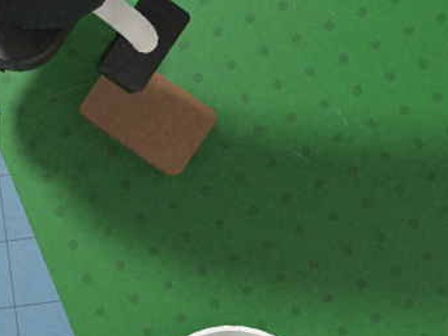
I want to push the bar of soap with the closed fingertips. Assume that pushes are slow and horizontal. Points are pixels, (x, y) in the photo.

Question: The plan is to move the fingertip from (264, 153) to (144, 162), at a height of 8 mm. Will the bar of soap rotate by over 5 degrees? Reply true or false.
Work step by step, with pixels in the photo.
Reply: In the photo, it goes mostly left.
The center of mass is at (147, 114).
The push's line passes below the center of mass.
Pushing left, below the center of mass, turns it clockwise.
Answer: true
